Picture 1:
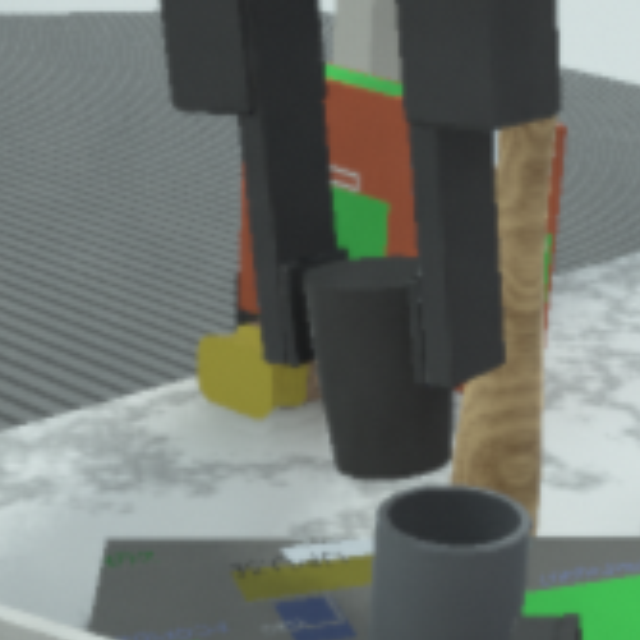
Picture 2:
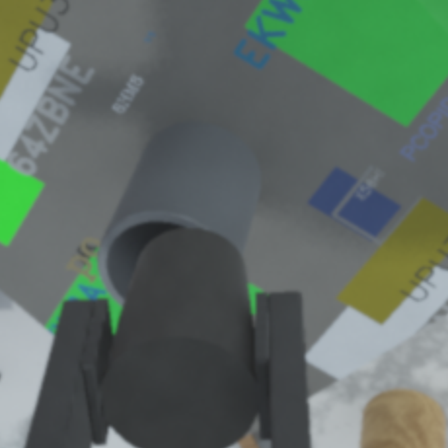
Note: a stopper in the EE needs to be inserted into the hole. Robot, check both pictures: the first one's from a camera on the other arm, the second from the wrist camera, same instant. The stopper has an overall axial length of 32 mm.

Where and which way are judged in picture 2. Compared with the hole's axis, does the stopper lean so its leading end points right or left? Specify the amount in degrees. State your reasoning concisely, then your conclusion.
Leading end at [191, 274]
30 mm back along its center line: [180, 392]
If it were straight, that would be at [151, 395]
The difference has a component of 25.8 px right
At about 6.79 px/mm, that's 25.8 / 6.79 = 3.8 mm
Its back end leans asin(3.8 / 30) = 7° that way, so its leading end points left
=> left, 7°
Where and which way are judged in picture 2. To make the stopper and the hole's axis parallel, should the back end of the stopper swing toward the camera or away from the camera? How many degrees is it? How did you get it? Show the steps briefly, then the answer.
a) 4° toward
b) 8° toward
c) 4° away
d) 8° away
Leading end at [191, 274]
30 mm back along its center line: [180, 392]
If it were straight, that would be at [151, 395]
The difference has a component of 10.9 px toward the camera
At about 4.97 px/mm, that's 10.9 / 4.97 = 2.2 mm
Its back end leans asin(2.2 / 30) = 4° that way, so its leading end points away from the camera
=> c
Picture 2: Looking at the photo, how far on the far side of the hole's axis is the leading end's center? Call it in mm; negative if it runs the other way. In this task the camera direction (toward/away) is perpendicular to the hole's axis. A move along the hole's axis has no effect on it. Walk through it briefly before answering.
Picture 2: leading end at [191, 274], hole at [165, 271]
Picture 1: leading end at [394, 460], hole at [454, 515]
Let g be the gap along the axis, d the offset away from picture 2's camera, and s the offset to the right in picture 2
s ≈ 4.5 mm
In picture 2 it looks -1.1 mm out along the axis: 0.63 g + 0.78 d - 0.01 s = -1.1
In picture 1 it looks 8.4 mm out along the axis: 0.9 g + 0.26 d + 0.34 s = 8.4
Solving: g = 10.5 mm, d = -9.8 mm
=> -9.8
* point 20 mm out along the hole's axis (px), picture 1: [463, 406]
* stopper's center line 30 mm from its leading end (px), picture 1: [379, 283]
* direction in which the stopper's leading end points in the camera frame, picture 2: [0.01, -0.47, 0.88]
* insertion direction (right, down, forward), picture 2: [0.15, -0.49, 0.86]
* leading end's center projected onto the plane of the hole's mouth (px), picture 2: [202, 239]
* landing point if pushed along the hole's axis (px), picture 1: [390, 517]
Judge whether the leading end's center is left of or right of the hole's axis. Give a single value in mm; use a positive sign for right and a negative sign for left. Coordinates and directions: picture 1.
-10.6
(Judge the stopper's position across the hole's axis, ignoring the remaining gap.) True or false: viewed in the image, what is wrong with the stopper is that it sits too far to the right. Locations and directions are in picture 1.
False
